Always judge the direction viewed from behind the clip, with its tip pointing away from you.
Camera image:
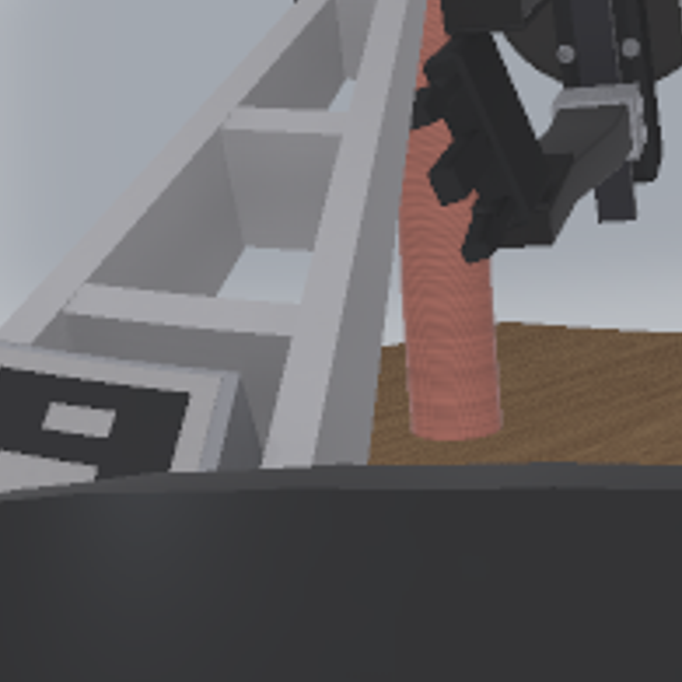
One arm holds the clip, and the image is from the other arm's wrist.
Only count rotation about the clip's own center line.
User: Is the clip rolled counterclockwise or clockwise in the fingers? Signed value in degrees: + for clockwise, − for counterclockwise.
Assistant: 15.3
